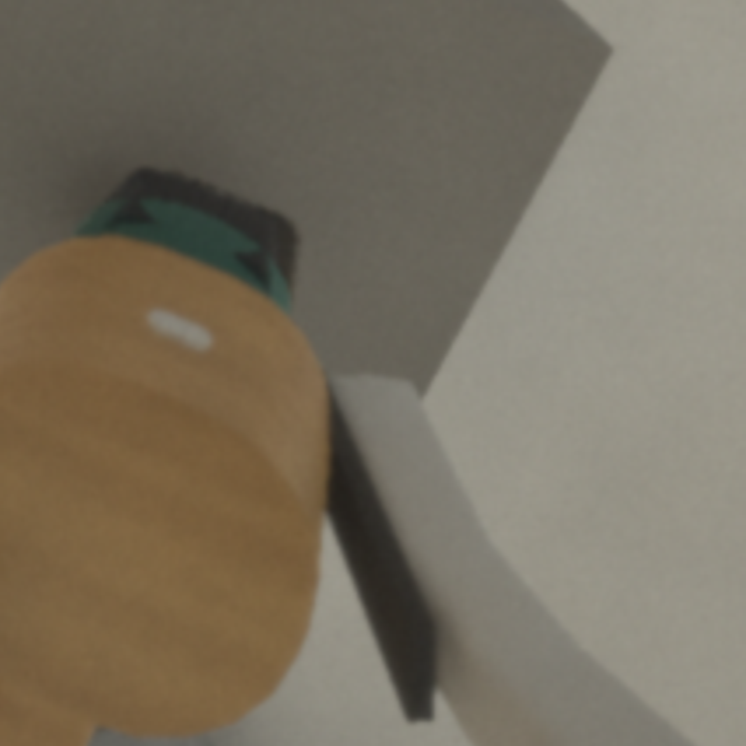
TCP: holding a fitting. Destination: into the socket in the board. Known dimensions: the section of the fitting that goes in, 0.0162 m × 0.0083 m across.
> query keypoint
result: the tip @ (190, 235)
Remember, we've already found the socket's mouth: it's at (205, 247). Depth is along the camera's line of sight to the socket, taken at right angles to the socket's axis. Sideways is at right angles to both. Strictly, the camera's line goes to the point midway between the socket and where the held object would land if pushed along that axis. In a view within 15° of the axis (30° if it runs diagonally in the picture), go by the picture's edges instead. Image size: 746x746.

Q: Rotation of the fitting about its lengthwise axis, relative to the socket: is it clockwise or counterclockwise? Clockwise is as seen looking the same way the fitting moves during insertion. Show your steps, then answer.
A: Across its tip, its midline runs from (97, 197) to (285, 275)
Matched to the socket, that would run from (101, 188) to (281, 283)
So it's rolled about 6° counterclockwise
So: Counterclockwise
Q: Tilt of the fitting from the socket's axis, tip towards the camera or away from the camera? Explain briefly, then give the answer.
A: Tip at (190, 235)
30 mm back along its center line: (140, 413)
If it were straight, that would be at (272, 465)
The difference has a component of 77.9 px towards the camera
At about 14.57 px/mm, that's 77.9 / 14.57 = 5.3 mm
Its back end leans asin(5.3 / 30) = 10° that way, so its tip points away from the camera
So: Away
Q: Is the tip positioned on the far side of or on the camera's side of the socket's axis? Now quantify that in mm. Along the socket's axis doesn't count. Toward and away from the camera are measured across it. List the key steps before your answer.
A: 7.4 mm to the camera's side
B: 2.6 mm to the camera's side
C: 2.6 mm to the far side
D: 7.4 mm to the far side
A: Tip at (190, 235), socket at (205, 247)
Gap along the axis ≈ 2.3 mm
Pushed straight in, it lands at (185, 222)
Its miss has a component of 30.0 px towards the camera
Scale that way ≈ 11.74 px/mm
Offset = 30.0 / 11.74 = 2.6 mm
So: B
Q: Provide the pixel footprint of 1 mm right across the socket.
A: 12.8
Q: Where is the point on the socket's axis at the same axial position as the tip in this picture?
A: (210, 261)
